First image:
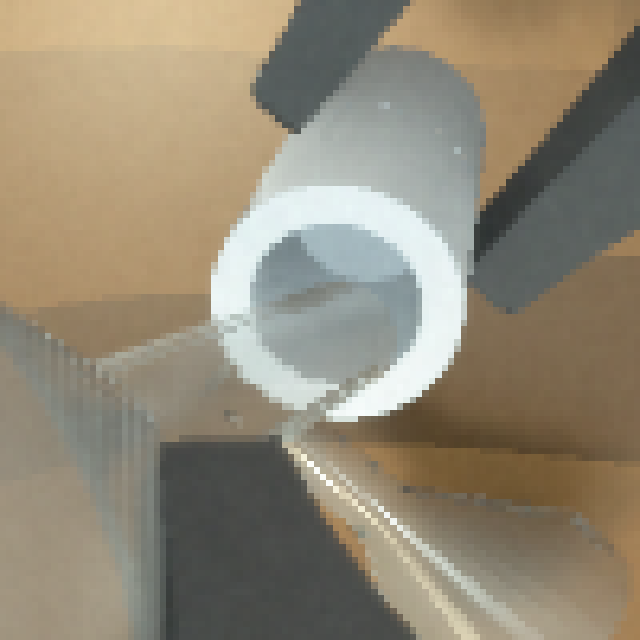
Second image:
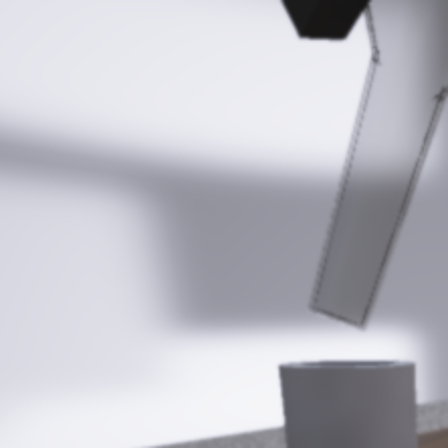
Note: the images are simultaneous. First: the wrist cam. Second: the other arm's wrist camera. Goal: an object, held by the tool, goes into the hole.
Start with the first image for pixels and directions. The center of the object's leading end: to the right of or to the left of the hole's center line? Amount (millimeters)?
right, 2 mm
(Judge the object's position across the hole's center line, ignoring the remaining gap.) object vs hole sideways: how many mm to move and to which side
2 mm, left
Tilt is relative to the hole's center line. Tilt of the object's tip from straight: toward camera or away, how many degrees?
Away, 3.6°
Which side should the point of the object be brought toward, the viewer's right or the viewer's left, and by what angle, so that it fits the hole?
The viewer's left, 20.1°
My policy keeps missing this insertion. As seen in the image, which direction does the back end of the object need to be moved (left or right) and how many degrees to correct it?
Right, 20.1 degrees
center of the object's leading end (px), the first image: (344, 334)
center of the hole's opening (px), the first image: (334, 305)
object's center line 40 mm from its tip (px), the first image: (83, 464)
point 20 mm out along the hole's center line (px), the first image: (302, 398)
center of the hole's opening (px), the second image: (348, 363)
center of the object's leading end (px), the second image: (336, 321)
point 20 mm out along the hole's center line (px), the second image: (340, 239)
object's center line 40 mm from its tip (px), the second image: (412, 68)
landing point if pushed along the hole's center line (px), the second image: (339, 363)
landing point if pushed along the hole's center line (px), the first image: (354, 305)
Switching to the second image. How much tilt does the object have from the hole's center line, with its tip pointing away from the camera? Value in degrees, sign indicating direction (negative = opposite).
-0.4
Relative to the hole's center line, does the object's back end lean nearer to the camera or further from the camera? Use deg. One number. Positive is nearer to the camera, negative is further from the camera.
-0.4
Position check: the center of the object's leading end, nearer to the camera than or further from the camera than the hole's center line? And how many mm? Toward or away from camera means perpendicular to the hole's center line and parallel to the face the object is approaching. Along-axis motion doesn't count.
nearer, 1 mm
